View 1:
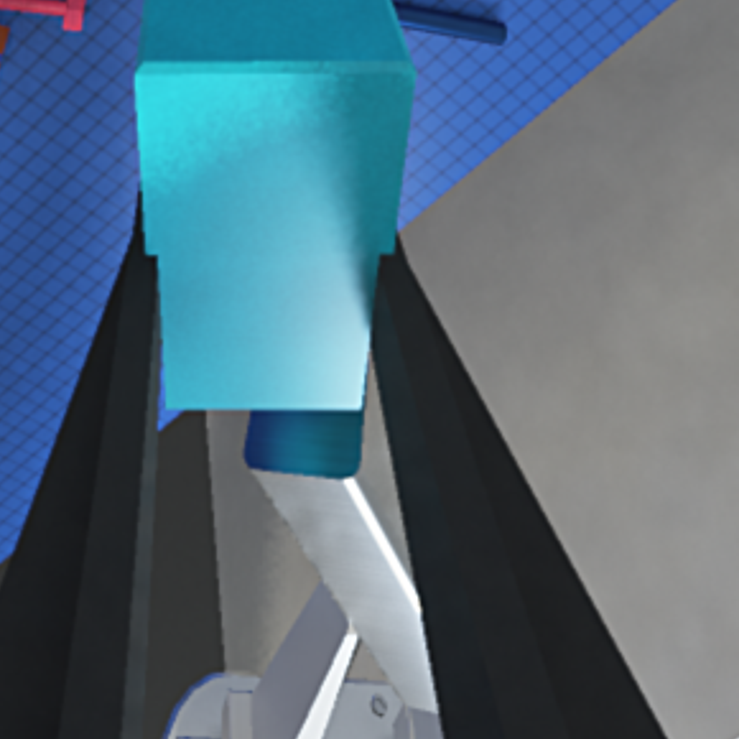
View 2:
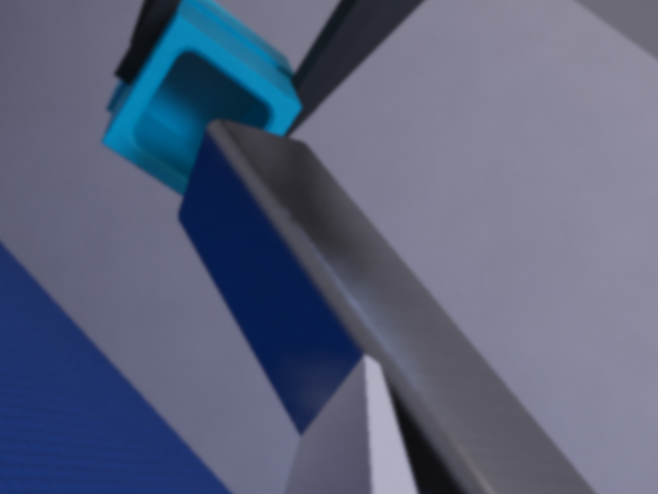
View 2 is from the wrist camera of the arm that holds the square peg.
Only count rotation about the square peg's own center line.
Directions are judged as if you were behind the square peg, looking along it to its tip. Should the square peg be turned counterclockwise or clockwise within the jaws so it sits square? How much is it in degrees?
14.9° clockwise

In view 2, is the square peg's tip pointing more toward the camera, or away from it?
away

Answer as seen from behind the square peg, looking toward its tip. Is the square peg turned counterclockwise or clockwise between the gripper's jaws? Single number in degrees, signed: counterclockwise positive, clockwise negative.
14.9

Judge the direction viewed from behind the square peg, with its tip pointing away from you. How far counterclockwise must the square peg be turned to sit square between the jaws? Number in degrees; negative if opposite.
-14.9

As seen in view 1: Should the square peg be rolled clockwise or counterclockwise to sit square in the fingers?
counterclockwise
